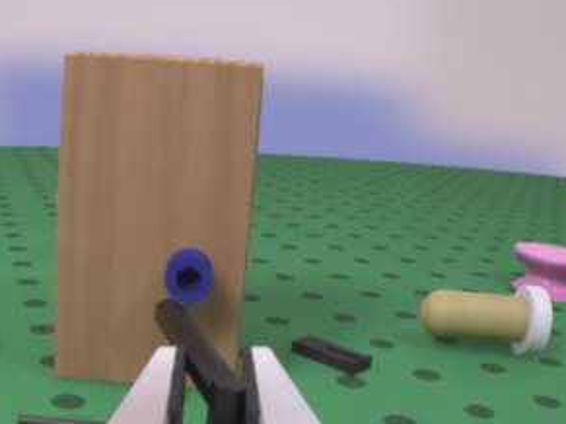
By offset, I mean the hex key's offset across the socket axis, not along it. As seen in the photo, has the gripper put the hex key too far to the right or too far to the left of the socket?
It has put it too far to the left.
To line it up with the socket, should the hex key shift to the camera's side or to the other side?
the camera's side
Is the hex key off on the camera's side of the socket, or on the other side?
the other side
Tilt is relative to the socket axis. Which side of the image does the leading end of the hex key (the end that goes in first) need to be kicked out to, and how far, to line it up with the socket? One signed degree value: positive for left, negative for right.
-15.8°
